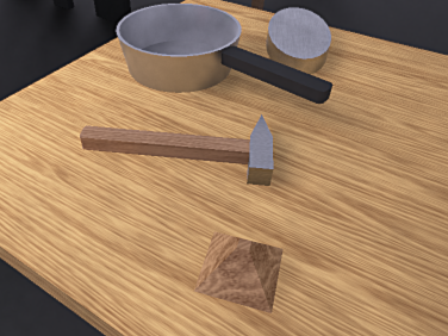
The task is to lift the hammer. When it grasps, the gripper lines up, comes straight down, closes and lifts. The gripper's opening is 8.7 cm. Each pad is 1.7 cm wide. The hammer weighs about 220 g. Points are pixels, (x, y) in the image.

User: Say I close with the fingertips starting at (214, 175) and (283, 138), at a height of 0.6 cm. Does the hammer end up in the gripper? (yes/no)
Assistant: yes
